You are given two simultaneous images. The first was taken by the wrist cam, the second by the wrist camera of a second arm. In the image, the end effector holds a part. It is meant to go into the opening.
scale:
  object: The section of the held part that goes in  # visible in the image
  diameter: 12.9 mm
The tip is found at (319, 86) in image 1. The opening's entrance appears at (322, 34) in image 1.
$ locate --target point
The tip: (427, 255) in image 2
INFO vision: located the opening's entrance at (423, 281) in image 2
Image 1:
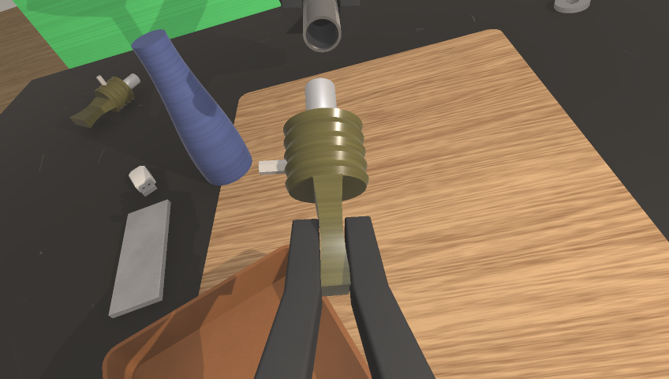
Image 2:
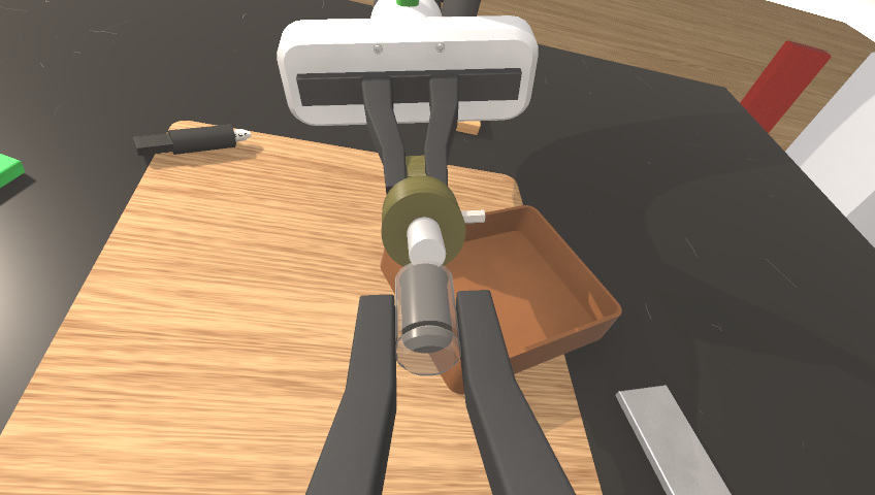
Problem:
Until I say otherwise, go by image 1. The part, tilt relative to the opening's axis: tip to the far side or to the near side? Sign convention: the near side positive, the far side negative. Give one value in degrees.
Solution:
19

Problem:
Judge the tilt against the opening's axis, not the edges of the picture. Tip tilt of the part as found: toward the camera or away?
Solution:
As found, the tip is tilted 19° toward the camera.

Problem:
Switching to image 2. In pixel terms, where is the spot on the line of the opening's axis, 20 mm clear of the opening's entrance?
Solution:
(421, 236)

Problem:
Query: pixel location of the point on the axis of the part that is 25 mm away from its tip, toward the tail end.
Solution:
(423, 229)

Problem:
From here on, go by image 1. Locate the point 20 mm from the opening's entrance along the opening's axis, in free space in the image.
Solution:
(323, 59)

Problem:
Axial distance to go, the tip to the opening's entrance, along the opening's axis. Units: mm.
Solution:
22.9 mm

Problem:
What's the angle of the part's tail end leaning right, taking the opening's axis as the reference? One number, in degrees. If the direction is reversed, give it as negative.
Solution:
1

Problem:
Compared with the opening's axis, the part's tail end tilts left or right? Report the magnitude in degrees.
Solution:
1 deg right

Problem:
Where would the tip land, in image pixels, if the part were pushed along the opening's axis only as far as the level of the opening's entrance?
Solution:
(318, 57)

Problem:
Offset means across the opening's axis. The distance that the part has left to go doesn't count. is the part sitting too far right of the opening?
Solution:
no

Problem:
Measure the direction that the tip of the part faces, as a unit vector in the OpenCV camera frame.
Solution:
[-0.08, -0.93, 0.36]

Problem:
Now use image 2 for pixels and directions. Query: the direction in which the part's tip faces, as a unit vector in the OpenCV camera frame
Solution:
[0.09, 0.39, -0.92]

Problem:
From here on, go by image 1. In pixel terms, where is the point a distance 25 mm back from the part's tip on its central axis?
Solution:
(323, 138)

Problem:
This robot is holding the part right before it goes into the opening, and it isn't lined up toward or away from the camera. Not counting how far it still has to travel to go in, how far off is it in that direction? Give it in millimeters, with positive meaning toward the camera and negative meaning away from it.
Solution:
-11.1 mm

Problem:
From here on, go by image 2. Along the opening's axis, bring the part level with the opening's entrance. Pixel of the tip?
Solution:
(431, 305)
